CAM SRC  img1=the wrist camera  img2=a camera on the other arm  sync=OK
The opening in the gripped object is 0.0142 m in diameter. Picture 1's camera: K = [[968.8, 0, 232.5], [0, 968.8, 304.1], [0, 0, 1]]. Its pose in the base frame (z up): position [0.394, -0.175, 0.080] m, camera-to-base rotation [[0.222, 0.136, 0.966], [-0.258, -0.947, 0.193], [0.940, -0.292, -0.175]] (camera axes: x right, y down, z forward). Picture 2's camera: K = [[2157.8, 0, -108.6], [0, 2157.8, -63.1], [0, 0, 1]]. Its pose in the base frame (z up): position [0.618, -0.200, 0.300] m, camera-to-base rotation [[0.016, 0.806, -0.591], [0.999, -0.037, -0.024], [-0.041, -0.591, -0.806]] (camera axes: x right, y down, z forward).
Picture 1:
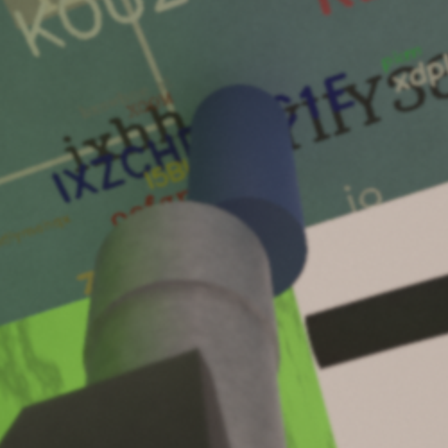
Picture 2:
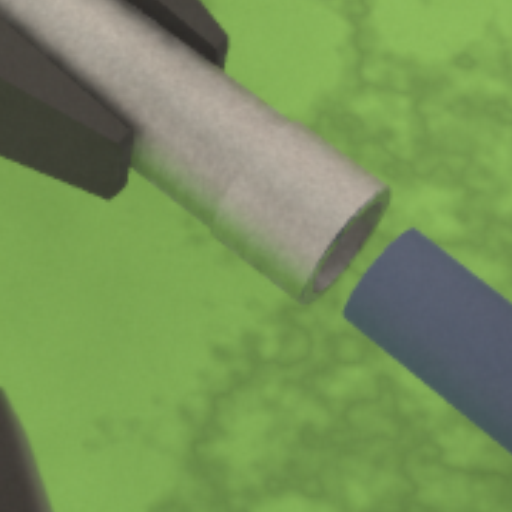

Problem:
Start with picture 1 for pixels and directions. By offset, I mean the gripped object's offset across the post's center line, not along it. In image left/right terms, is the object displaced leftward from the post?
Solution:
Yes
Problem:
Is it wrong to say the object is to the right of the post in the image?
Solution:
Yes
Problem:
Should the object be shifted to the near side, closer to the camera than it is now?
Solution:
No
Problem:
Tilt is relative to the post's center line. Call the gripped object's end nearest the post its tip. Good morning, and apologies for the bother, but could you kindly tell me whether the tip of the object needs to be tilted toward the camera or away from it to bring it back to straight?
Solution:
Away
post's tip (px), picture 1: [245, 252]
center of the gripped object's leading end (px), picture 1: [182, 277]
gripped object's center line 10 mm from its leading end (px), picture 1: [182, 334]
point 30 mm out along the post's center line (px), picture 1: [254, 430]
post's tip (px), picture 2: [379, 273]
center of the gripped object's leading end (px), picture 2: [347, 247]
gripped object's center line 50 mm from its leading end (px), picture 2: [45, 21]
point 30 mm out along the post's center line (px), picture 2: [191, 123]
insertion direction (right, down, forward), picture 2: [0.69, 0.56, -0.45]
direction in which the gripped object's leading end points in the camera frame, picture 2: [0.72, 0.55, -0.42]
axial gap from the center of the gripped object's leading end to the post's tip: 6.4 mm
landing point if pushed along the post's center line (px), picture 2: [388, 280]
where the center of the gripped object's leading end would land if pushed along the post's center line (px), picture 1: [183, 246]
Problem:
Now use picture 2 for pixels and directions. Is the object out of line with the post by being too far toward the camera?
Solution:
No
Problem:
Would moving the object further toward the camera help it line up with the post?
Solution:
Yes
